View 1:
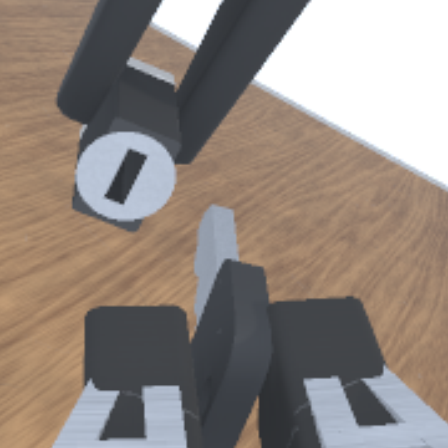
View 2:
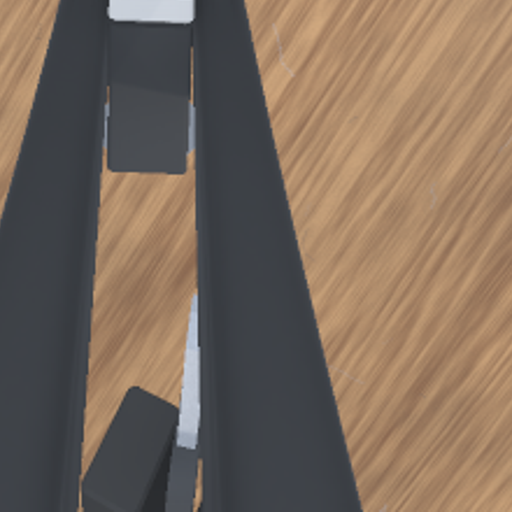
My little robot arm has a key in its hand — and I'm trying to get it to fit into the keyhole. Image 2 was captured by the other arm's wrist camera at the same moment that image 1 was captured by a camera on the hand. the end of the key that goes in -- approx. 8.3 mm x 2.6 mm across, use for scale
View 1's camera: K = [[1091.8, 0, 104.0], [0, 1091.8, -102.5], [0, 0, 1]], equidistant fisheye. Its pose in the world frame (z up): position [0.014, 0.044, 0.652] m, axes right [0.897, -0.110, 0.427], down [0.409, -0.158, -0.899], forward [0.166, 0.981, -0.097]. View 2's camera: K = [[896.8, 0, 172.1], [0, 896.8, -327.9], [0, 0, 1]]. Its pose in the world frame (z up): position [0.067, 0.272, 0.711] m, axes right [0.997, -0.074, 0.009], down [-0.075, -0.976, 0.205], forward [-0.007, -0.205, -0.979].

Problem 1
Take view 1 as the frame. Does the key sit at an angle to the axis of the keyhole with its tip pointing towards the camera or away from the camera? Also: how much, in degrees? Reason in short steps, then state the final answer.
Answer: If it were straight, the key would be seen about 29° from end-on
It's seen about 28° from end-on
Its back end leans 29 - 28 = 1° towards the camera, so its tip points away from the camera
Answer: 1 degree away

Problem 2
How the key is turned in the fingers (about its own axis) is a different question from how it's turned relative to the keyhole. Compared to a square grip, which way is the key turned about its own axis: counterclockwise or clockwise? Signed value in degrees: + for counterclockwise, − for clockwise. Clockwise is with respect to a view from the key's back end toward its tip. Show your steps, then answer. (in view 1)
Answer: Across its tip, its midline runs from (200, 222) to (221, 227)
Square in the fingers, that would run from (200, 224) to (221, 224)
So it's rolled about 16° clockwise
Answer: -16

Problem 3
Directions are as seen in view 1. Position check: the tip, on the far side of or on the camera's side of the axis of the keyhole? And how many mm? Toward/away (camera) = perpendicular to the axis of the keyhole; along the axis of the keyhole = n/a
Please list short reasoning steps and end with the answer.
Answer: View 1: tip at (211, 224), keyhole at (125, 176)
View 2: tip at (201, 304), keyhole at (149, 124)
Let g be the gap along the axis, d the offset away from view 1's camera, and s the offset to the right in view 1
s ≈ 10.9 mm
In view 1 it looks 5.9 mm out along the axis: 0.44 g + 0.89 d - 0.07 s = 5.9
In view 2 it looks 21.8 mm out along the axis: 0.72 g - 0.61 d + 0.34 s = 21.8
Solving: g = 22.2 mm, d = -3.5 mm
Answer: 3.5 mm to the camera's side

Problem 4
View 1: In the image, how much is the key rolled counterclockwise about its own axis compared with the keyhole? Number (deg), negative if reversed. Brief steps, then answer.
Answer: Across its tip, its midline runs from (200, 222) to (221, 227)
Matched to the keyhole, that would run from (201, 220) to (220, 228)
So it's rolled about 8° counterclockwise
Answer: 8

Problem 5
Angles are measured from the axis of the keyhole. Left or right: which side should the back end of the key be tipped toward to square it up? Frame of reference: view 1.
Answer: Right

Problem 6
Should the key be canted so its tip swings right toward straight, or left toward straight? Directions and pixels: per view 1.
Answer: Left
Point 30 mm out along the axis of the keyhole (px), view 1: (123, 287)
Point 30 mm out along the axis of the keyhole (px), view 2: (145, 287)
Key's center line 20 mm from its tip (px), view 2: (191, 408)
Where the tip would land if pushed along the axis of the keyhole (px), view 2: (208, 176)
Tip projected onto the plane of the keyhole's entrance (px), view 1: (200, 149)
